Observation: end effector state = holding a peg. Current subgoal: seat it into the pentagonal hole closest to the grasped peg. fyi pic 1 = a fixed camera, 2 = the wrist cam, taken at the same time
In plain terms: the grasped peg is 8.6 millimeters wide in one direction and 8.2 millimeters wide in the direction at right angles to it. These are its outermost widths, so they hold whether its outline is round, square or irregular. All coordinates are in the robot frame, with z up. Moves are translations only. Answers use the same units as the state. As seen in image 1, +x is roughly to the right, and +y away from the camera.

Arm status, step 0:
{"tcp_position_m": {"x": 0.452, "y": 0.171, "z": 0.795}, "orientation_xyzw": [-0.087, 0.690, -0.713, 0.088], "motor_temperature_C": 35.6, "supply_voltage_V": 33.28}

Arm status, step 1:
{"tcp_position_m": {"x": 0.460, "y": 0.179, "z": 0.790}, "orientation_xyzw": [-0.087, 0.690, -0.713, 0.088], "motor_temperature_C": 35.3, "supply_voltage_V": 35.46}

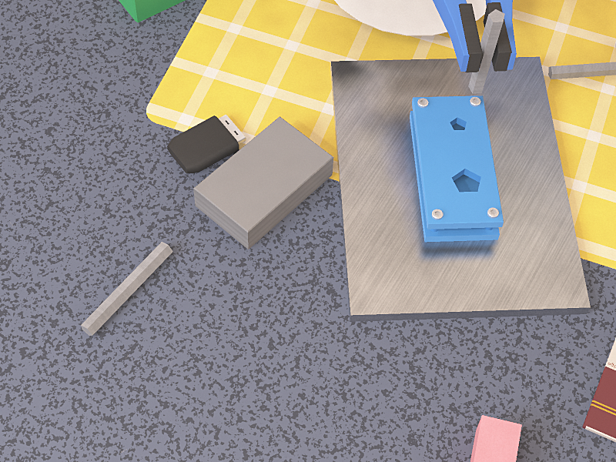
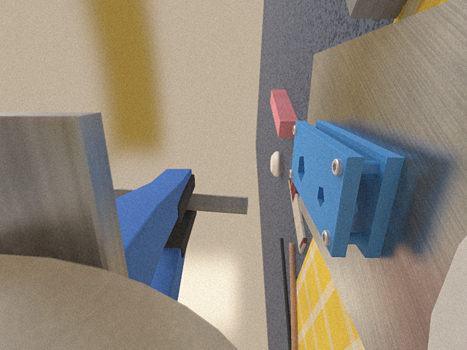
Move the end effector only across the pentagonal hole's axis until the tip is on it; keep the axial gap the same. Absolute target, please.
{"x": 0.455, "y": 0.178, "z": 0.790}
